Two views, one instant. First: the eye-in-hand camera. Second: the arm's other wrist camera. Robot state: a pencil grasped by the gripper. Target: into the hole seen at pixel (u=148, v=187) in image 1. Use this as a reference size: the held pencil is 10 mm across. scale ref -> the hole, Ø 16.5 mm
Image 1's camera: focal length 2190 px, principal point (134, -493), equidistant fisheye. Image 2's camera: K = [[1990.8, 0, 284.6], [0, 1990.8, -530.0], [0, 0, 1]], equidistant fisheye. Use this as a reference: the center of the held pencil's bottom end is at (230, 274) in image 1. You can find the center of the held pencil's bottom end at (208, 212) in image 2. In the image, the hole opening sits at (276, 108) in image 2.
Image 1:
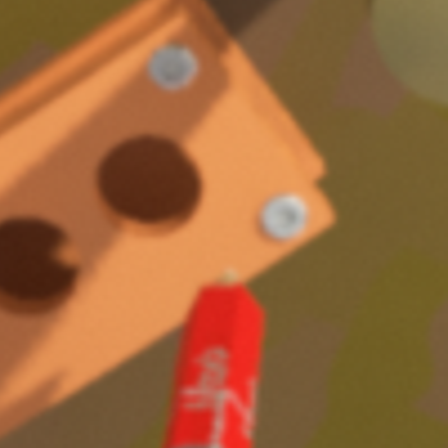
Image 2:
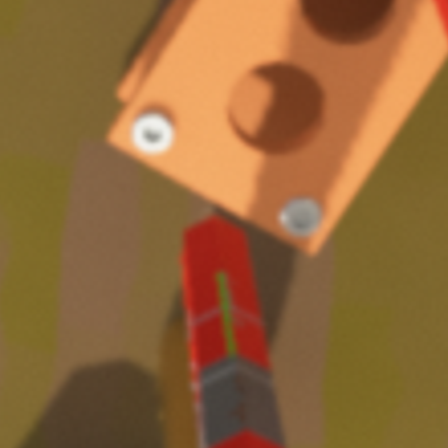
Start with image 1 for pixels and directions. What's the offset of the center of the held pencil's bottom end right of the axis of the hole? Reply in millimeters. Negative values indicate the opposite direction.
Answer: 11.5
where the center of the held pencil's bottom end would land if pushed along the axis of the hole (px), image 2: (212, 132)
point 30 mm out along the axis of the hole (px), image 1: (144, 253)
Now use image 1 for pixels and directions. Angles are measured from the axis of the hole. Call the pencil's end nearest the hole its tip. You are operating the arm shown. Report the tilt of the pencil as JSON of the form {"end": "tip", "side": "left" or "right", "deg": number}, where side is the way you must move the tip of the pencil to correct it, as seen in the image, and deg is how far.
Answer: {"end": "tip", "side": "left", "deg": 4}
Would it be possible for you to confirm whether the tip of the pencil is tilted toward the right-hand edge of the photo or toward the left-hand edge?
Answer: It is tilted toward the right-hand edge.
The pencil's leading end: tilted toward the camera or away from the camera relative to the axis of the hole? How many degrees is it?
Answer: 0°
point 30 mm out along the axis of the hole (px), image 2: (279, 168)
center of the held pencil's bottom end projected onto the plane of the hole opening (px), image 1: (225, 189)
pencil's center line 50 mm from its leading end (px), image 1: (208, 424)
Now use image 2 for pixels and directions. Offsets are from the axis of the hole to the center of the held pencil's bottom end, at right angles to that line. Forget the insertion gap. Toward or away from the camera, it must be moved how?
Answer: Toward the camera
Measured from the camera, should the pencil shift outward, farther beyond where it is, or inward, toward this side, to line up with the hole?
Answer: Inward
